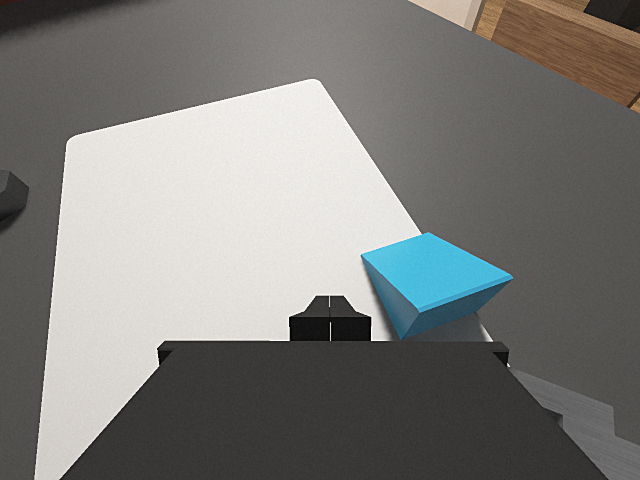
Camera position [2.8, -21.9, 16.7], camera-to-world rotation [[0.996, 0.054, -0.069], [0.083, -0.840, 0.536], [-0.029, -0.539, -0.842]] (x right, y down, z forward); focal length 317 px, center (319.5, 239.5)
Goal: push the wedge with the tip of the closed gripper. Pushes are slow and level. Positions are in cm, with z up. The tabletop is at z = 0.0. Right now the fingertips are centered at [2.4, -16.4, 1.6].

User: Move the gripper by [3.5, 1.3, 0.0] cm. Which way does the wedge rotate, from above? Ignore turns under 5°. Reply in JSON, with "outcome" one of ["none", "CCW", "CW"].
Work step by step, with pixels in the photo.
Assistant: The push goes from [329, 311] to [399, 291].
In the photo, it goes mostly right.
The center of mass is at [428, 283].
The push's line passes through the center of mass.
Pushing right, through the center of mass, slides it with almost no turn.
Answer: {"outcome": "none"}
